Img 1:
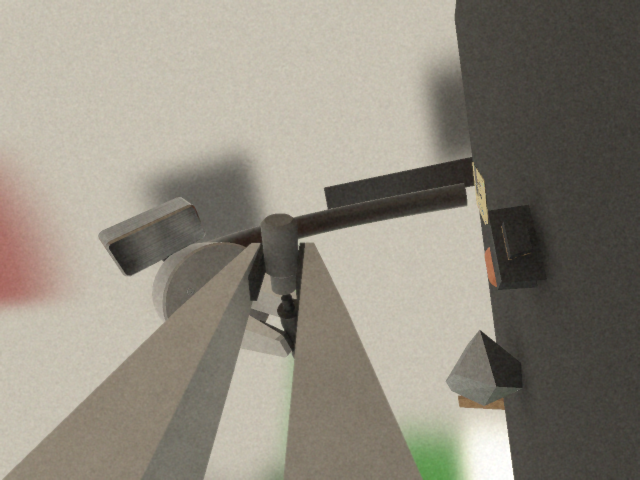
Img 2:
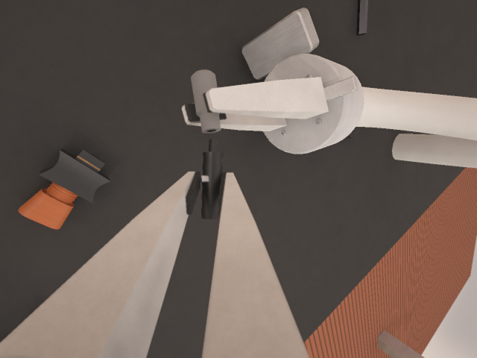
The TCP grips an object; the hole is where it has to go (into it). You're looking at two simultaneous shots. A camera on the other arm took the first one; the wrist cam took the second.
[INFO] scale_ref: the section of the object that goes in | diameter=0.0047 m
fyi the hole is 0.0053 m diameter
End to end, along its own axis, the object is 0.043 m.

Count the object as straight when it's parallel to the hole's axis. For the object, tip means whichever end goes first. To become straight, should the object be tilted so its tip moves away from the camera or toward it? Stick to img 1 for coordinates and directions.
It should be tilted so its tip moves away from the camera.
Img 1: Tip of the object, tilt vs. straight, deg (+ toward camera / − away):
6°
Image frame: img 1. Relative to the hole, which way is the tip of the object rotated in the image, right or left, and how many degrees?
Left, 9 degrees
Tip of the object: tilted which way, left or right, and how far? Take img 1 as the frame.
9° to the left
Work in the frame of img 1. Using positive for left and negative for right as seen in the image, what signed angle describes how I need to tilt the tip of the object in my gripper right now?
-9°
